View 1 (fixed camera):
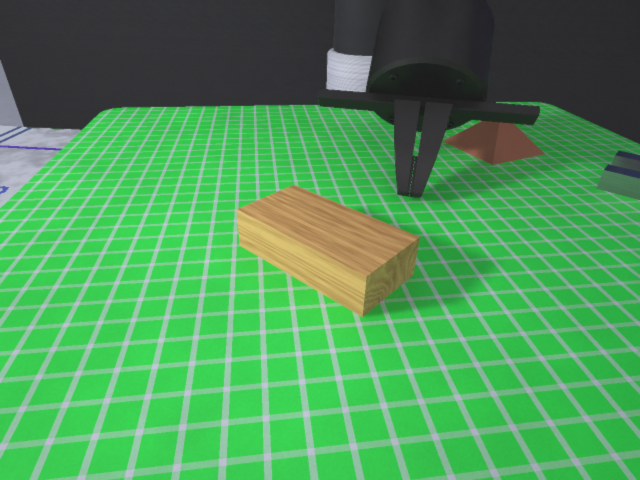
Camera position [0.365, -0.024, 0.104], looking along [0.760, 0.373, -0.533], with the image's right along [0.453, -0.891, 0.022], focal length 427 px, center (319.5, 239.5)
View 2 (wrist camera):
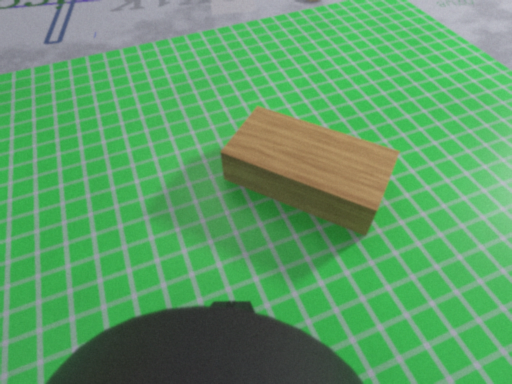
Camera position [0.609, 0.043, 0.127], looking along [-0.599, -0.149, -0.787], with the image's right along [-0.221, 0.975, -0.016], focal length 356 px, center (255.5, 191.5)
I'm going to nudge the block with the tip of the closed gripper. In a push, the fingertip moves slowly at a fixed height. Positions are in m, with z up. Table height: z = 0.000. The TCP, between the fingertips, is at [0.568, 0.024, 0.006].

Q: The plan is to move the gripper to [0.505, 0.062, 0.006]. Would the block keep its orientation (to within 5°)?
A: No.

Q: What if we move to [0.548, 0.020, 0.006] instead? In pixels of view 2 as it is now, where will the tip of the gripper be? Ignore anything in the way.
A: [237, 256]

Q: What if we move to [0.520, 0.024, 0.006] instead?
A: [261, 200]
